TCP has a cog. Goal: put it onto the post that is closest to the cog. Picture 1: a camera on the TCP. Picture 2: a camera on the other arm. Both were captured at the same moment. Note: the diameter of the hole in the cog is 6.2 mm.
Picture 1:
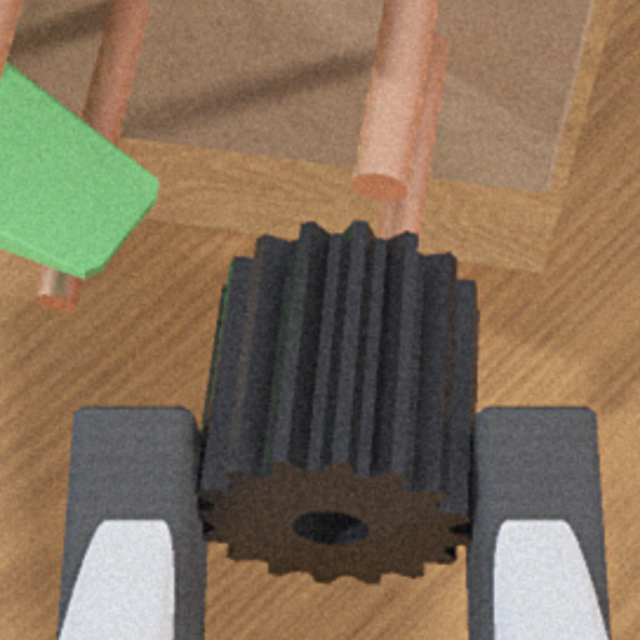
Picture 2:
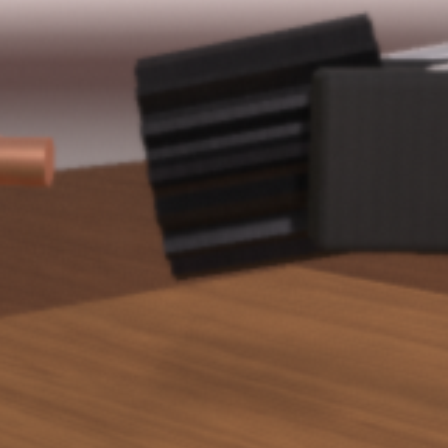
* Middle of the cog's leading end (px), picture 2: (156, 170)
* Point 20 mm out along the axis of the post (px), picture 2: (246, 167)
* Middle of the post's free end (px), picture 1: (379, 187)
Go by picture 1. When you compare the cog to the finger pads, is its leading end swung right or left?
Right
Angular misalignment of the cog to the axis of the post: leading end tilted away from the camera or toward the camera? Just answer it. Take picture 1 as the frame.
Away
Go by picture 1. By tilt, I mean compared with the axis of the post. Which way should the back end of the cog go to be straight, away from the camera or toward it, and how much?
Away from the camera, 11.9 degrees.
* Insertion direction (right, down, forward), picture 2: [-0.93, -0.04, 0.35]
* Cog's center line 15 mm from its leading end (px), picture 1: (337, 448)
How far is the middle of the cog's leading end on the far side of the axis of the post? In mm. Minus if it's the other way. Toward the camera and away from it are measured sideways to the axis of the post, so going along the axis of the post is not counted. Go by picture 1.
1
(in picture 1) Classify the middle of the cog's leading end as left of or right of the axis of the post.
Left
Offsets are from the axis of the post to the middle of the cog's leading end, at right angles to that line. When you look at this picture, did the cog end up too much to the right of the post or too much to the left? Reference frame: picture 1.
left
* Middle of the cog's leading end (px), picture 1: (350, 300)
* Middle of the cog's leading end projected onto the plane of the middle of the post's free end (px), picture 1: (370, 188)
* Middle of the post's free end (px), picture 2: (49, 161)
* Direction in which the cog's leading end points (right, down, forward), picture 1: [0.07, -0.86, 0.51]
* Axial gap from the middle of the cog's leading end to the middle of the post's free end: 11 mm
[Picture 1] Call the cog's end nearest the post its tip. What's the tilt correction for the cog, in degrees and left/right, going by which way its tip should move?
4.0° right
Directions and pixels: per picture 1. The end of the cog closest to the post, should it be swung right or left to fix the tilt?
It should be swung right.
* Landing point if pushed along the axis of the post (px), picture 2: (47, 167)
